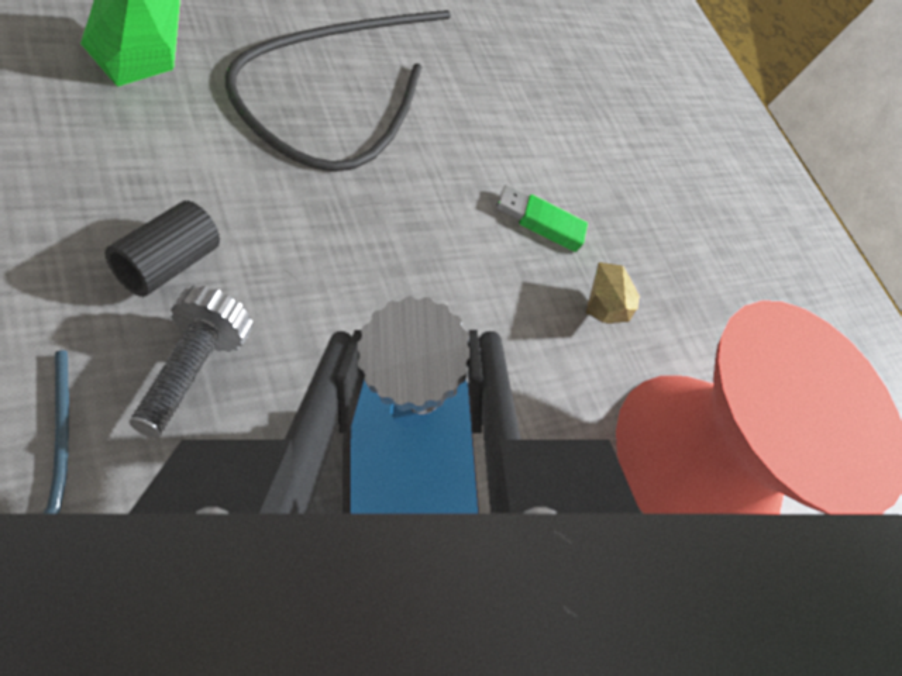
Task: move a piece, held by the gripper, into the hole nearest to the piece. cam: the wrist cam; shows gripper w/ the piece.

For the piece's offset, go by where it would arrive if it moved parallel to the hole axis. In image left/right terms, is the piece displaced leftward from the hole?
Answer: No
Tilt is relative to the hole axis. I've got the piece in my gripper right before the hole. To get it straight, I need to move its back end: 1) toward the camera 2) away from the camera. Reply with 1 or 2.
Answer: 2
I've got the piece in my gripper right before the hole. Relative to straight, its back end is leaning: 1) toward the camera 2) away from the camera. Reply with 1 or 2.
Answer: 1
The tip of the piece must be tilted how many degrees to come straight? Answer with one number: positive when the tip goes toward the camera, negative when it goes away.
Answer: +12°
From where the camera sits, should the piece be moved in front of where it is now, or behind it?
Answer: in front
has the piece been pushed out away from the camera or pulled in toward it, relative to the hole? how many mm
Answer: pushed out away from the camera, 1 mm
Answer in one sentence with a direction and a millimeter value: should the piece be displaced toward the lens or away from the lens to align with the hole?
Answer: It should be displaced 1 mm toward the lens.
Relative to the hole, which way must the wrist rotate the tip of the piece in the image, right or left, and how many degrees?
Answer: Left, 2 degrees
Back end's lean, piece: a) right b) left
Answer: b
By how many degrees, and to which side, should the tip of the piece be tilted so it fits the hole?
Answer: 2° to the left
